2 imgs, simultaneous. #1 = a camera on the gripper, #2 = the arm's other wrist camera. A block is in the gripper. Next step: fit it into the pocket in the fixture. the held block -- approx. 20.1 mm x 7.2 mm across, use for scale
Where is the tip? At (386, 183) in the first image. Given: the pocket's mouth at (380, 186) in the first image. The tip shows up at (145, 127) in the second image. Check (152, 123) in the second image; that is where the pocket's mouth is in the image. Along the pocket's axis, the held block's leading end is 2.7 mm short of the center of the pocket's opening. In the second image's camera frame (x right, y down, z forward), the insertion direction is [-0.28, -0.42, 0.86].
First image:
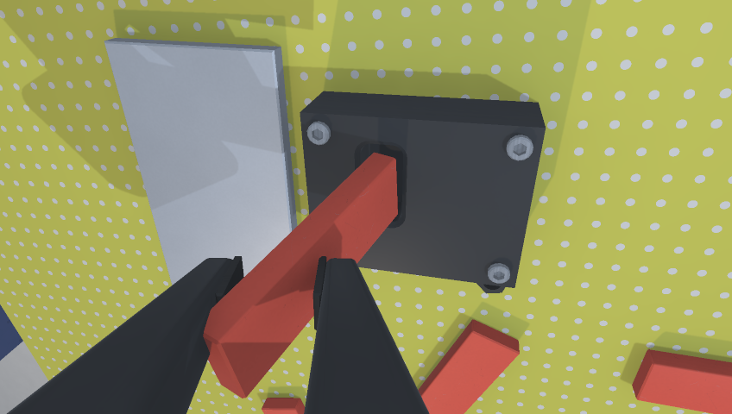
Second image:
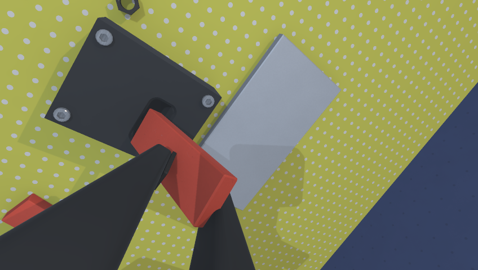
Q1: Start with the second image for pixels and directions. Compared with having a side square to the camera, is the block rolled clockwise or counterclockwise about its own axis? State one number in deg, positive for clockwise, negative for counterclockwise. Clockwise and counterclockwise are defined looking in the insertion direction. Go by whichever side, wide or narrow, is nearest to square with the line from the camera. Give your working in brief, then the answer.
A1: Across its tip, its midline runs from (136, 143) to (155, 111)
Square to the camera, that would run from (130, 140) to (160, 115)
So it's rolled about 23° counterclockwise
So: -23
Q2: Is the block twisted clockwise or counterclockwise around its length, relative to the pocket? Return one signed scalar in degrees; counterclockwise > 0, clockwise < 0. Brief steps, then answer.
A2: Across its tip, its midline runs from (136, 143) to (155, 111)
Matched to the pocket, that would run from (136, 143) to (154, 111)
So it's rolled about 1° clockwise
So: -1
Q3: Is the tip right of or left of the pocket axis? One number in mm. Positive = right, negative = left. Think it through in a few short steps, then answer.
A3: Tip at (145, 127), pocket at (152, 123)
Gap along the axis ≈ 2.7 mm
Pushed straight in, it lands at (146, 125)
Its miss has a component of 6.6 px left
Scale that way ≈ 2.05 px/mm
Offset = 6.6 / 2.05 = 3.2 mm
So: -3.2
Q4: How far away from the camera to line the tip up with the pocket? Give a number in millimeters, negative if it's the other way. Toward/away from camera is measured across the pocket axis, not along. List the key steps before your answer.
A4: The second image: tip at (145, 127), pocket at (152, 123)
The first image: tip at (386, 183), pocket at (380, 186)
Let g be the gap along the axis, d the offset away from the second image's camera, and s the offset to the right in the second image
s ≈ -3.2 mm
In the second image it looks 2.0 mm out along the axis: 0.38 g + 0.93 d + 0.03 s = 2.0
In the first image it looks -1.4 mm out along the axis: 0.5 g - 0.57 d + 0.65 s = -1.4
Solving: g = 2.7 mm, d = 1.2 mm
So: -1.2
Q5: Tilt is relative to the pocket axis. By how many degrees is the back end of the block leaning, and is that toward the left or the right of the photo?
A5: 21°, toward the right.
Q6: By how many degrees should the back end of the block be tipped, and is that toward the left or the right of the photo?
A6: 21°, toward the left.
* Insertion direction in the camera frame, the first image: [0.23, -0.49, 0.84]
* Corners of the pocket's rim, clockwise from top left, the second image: (154, 97), (176, 109), (151, 148), (129, 137)
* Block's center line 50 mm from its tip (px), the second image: (194, 178)
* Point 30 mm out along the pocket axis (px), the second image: (152, 151)
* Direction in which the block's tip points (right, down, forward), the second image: [-0.60, -0.40, 0.69]
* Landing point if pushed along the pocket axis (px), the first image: (388, 179)
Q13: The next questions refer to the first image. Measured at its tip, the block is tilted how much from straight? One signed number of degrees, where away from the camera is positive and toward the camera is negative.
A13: -16°
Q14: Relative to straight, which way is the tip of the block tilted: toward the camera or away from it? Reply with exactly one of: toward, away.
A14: toward
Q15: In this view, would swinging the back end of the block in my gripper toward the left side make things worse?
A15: Yes
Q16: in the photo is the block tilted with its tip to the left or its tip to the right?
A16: right
